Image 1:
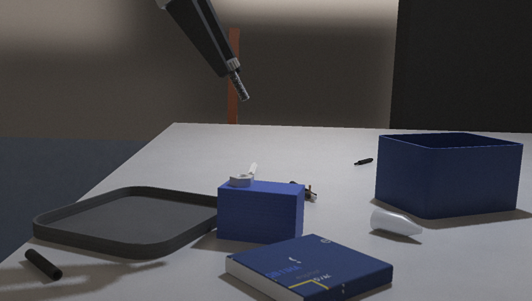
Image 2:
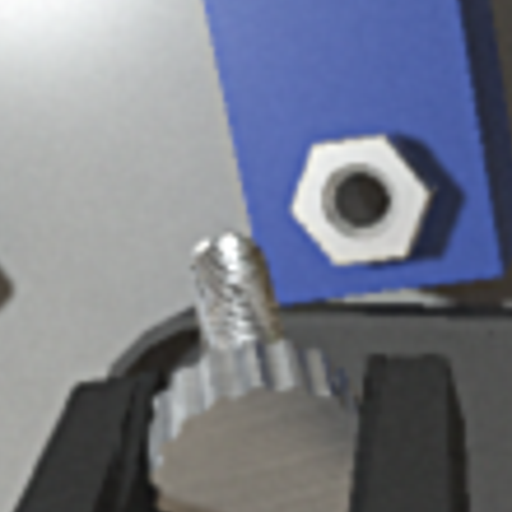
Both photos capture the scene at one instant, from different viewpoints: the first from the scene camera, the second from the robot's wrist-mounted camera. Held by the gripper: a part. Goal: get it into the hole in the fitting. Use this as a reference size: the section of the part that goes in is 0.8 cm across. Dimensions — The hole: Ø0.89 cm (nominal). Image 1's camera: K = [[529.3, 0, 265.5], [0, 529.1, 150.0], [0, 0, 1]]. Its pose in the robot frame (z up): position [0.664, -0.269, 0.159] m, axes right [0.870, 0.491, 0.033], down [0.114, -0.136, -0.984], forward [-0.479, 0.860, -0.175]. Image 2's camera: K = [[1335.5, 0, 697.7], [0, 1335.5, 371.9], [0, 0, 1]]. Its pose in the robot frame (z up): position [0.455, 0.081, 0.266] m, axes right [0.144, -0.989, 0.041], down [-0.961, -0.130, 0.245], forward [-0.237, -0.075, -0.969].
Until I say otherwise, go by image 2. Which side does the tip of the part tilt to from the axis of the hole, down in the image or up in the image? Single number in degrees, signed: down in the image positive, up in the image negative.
-23
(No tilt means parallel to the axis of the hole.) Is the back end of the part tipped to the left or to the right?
right
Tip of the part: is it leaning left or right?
Left.
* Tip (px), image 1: (245, 99)
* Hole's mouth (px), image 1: (241, 175)
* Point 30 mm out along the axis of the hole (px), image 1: (242, 142)
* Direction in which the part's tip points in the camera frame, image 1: [0.45, 0.84, 0.31]
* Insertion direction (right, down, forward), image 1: [-0.03, 0.98, 0.17]
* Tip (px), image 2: (229, 264)
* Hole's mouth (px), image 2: (359, 201)
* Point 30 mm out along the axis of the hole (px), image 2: (314, 228)
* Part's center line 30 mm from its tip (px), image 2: (262, 436)
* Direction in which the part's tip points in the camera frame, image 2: [-0.36, -0.58, 0.73]
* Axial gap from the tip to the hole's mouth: 67.9 mm
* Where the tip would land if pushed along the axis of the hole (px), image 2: (358, 192)
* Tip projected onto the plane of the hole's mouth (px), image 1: (243, 175)
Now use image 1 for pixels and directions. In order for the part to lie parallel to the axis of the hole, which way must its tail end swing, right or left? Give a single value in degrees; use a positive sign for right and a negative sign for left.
29
